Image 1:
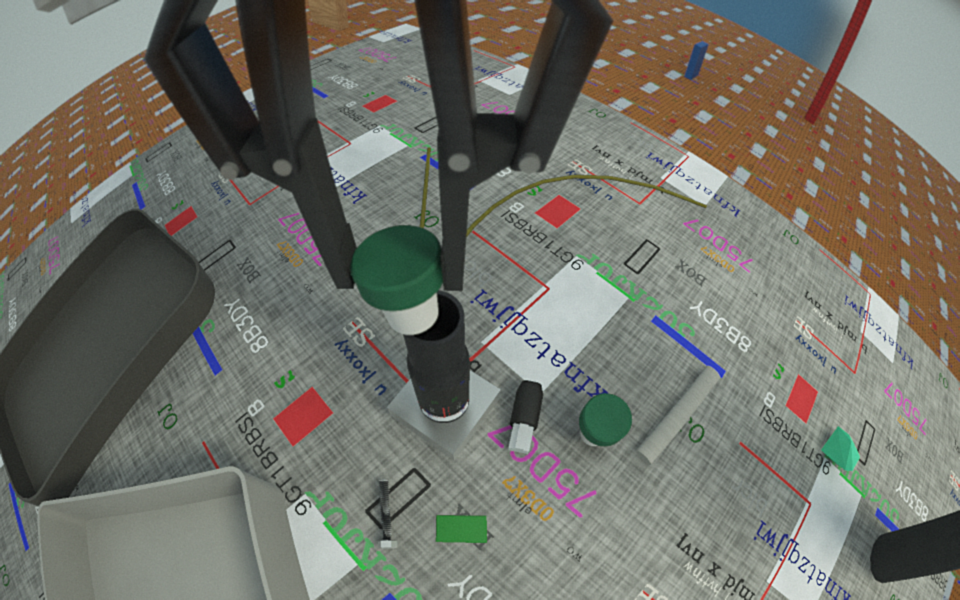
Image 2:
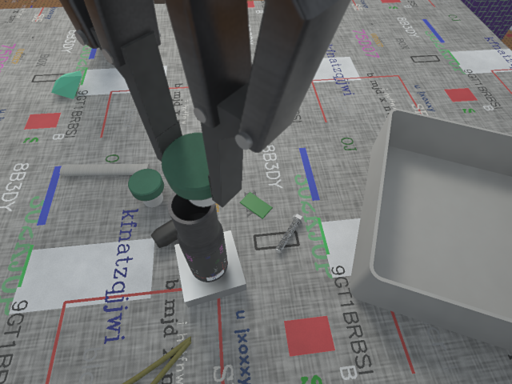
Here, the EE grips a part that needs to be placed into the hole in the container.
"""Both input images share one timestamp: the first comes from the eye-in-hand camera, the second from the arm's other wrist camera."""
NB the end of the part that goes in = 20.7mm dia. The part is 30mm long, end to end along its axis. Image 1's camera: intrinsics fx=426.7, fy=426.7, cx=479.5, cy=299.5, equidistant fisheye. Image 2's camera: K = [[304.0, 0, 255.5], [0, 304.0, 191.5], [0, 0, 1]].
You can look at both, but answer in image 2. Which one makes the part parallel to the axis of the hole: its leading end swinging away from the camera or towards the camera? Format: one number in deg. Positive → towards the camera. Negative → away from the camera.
8

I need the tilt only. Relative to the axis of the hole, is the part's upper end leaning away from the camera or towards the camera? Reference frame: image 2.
Towards

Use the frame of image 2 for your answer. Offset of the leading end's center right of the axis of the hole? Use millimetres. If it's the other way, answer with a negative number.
8.1

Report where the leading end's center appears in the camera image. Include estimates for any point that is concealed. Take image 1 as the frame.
(412, 313)

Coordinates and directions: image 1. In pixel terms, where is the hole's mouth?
(432, 316)

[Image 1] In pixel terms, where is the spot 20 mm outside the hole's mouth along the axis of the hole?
(427, 286)

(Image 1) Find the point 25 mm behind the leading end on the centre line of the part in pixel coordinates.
(397, 264)

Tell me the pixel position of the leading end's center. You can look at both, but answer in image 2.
(204, 190)

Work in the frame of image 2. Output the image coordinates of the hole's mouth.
(191, 203)

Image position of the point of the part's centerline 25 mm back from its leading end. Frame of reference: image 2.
(197, 165)

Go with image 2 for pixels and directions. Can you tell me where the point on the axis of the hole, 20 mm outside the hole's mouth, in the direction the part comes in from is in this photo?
(185, 181)

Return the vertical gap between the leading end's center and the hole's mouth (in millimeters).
11.4 mm

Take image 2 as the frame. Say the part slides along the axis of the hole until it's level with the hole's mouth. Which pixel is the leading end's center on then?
(206, 201)

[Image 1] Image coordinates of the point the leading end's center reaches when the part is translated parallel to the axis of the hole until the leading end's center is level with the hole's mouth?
(416, 329)

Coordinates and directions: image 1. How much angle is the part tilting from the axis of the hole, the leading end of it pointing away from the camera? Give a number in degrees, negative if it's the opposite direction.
-7

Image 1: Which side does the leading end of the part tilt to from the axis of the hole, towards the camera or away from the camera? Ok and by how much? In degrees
Towards, 7°
